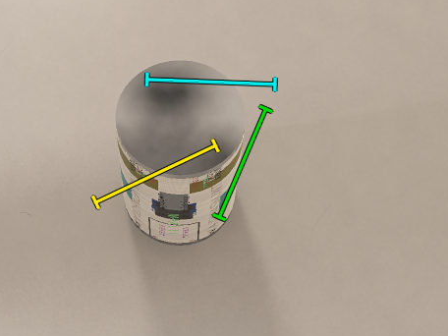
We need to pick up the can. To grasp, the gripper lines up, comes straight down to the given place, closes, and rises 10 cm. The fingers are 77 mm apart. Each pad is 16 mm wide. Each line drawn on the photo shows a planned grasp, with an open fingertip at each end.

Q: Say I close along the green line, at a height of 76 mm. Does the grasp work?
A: No
